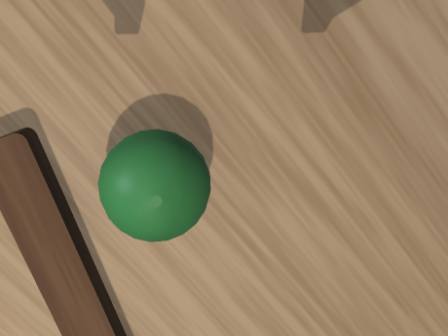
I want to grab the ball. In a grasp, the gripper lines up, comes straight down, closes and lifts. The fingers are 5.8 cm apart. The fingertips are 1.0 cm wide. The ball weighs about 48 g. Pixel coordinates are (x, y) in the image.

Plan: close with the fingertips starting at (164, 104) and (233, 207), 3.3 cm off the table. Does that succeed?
No.
